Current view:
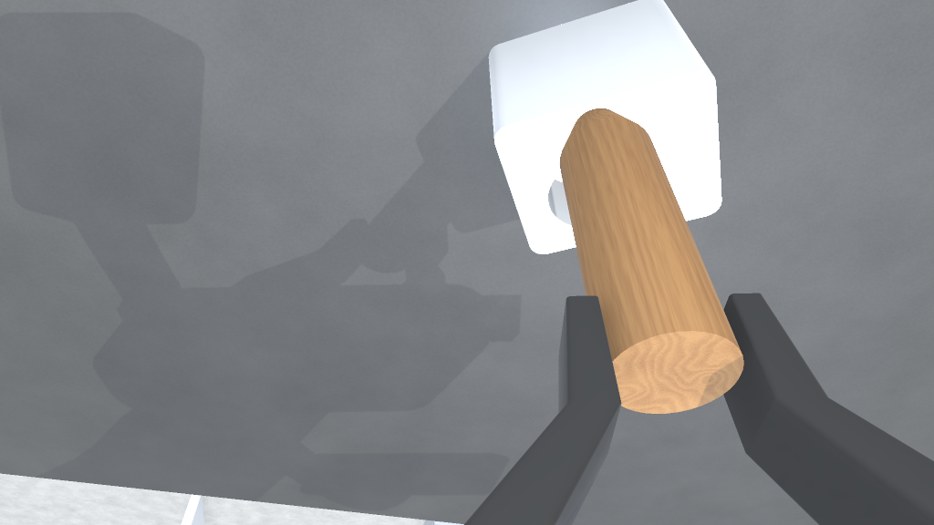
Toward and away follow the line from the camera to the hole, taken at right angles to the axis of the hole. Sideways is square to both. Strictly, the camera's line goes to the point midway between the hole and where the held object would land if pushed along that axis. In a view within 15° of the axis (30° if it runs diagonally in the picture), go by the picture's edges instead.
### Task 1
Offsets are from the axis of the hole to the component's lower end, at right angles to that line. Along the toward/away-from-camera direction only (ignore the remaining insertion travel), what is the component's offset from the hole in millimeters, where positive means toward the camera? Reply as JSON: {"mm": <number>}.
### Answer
{"mm": 16}
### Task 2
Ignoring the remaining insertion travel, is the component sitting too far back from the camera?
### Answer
No.
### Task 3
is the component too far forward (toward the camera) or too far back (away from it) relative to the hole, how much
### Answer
too far forward, 16 mm
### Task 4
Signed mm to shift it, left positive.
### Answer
5 mm
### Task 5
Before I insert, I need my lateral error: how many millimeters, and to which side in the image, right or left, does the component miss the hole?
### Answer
5 mm, right
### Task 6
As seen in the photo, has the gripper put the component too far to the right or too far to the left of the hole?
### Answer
It has put it too far to the right.
